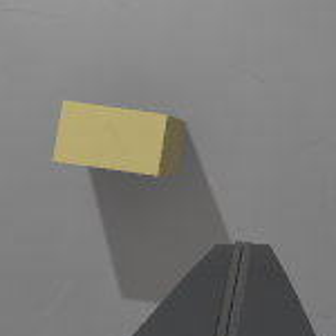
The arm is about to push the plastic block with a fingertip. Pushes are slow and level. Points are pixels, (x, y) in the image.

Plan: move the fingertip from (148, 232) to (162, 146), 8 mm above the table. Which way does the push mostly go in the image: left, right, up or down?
up

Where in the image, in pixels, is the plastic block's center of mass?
(123, 139)

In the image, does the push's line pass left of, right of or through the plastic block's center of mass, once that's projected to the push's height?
Right of it

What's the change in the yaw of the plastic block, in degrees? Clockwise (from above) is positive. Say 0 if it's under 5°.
-28
